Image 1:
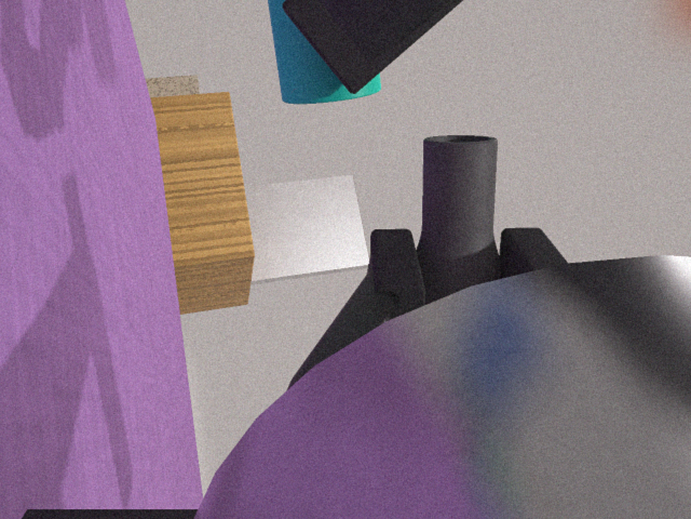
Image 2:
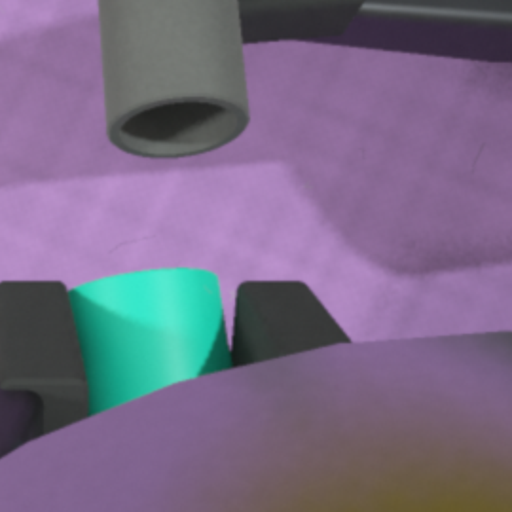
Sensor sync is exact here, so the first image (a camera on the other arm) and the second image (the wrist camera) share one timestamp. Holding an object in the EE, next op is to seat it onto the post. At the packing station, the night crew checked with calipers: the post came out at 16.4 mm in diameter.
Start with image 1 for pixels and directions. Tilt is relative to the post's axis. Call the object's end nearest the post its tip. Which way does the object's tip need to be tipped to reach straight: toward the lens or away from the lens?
Toward the lens, by 5.6°.
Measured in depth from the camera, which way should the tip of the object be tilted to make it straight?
Toward the camera
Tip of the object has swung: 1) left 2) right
2
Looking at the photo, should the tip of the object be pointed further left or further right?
It should be pointed further left.
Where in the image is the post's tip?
(460, 138)
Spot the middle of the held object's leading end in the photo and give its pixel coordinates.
(331, 95)
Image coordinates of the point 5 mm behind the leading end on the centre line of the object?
(329, 71)
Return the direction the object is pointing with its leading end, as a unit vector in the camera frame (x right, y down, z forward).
[0.11, 0.92, 0.37]
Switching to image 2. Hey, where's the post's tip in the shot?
(177, 129)
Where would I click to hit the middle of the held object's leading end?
(137, 288)
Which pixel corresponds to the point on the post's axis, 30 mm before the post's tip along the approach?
(199, 381)
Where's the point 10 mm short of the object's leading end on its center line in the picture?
(148, 359)
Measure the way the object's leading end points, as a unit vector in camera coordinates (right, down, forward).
[-0.11, -0.97, 0.19]
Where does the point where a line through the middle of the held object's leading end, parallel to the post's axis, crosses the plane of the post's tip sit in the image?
(133, 221)
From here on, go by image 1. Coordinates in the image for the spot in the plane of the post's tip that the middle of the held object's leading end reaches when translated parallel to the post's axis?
(332, 140)
